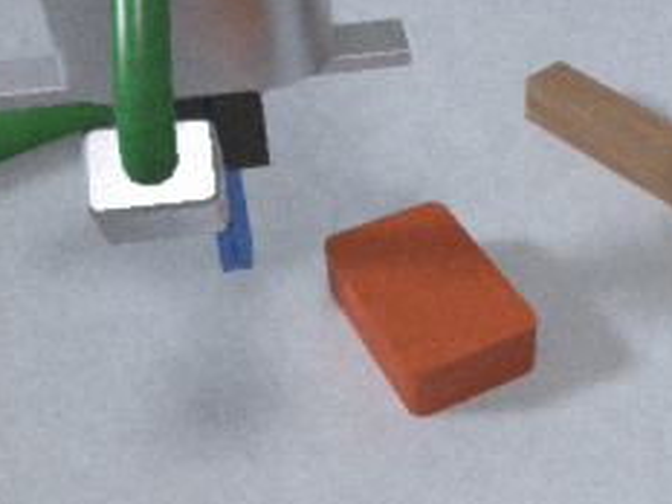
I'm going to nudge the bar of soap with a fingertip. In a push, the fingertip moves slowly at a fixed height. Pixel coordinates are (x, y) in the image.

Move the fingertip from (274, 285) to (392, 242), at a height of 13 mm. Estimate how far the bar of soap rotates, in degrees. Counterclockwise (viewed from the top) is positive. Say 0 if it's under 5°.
-31
